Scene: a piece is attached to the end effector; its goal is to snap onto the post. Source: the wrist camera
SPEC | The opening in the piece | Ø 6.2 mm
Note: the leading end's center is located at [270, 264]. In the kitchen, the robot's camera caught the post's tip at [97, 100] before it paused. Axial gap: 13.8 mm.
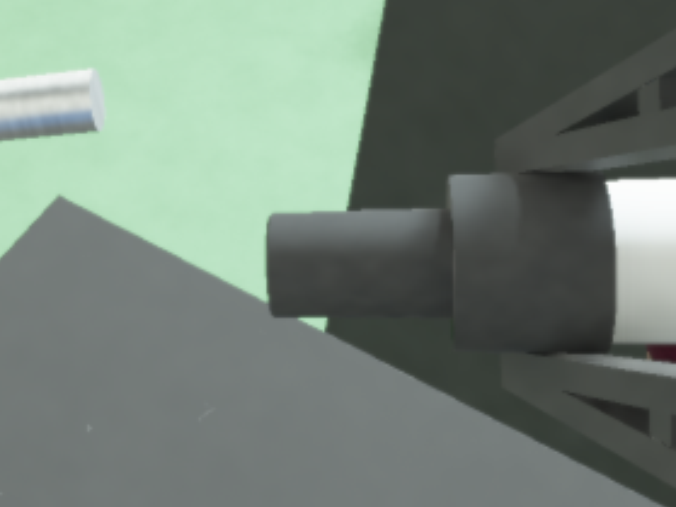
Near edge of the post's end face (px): [90, 98]
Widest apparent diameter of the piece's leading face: 104 px
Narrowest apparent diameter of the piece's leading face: 11 px
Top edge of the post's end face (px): [94, 69]
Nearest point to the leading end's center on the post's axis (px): [246, 84]

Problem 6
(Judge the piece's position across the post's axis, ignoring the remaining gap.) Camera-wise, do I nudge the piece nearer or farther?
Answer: nearer

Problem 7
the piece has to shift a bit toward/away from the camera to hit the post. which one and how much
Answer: toward, 9 mm

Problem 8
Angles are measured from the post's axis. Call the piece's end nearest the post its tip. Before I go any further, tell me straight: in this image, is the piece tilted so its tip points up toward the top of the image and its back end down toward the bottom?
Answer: Yes

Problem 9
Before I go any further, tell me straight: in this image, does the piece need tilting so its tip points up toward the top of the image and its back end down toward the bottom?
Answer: No

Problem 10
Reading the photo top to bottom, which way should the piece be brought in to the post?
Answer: Toward the top
